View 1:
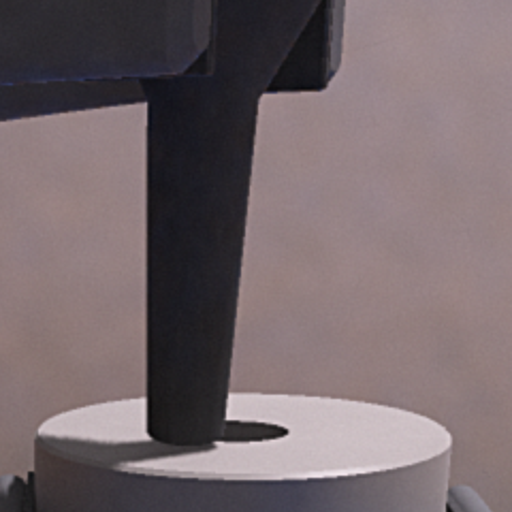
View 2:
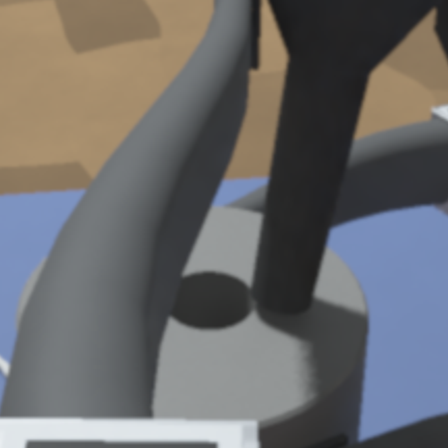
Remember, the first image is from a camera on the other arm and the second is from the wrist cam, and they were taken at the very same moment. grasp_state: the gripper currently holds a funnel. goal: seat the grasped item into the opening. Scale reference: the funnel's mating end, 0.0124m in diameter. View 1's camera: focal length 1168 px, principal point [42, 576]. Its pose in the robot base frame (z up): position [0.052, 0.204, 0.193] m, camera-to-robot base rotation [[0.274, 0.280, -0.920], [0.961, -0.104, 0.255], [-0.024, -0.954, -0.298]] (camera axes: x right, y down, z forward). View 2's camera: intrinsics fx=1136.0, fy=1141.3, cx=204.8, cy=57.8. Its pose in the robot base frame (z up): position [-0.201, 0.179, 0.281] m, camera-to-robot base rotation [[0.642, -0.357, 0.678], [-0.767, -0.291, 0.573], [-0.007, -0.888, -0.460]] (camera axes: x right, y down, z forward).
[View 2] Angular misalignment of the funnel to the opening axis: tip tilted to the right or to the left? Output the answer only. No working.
Left
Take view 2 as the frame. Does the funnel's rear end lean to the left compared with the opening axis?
No
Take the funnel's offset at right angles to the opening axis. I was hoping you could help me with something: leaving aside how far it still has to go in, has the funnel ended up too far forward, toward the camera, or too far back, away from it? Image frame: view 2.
forward
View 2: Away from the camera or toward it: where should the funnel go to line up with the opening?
Away from it
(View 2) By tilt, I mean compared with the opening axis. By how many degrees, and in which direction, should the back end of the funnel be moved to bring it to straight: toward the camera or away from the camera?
7°, toward the camera
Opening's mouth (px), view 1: [233, 431]
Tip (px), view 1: [184, 431]
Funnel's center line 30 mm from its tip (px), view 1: [197, 187]
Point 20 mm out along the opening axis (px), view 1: [237, 278]
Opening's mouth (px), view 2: [209, 299]
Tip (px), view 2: [281, 296]
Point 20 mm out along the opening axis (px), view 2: [210, 193]
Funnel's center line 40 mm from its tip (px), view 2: [330, 59]
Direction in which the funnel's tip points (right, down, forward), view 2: [-0.16, 0.93, 0.34]
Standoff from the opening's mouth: 1.9 mm
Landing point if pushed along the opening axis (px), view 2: [280, 306]
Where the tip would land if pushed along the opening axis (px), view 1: [184, 445]
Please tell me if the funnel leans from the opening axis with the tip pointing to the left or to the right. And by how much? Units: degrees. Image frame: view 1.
Left, 2°
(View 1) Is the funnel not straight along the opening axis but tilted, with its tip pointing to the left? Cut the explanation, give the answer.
Yes
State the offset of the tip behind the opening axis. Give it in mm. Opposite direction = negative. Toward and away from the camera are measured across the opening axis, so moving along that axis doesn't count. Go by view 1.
-9.4
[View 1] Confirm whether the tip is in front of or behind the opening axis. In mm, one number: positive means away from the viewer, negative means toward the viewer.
-9.4
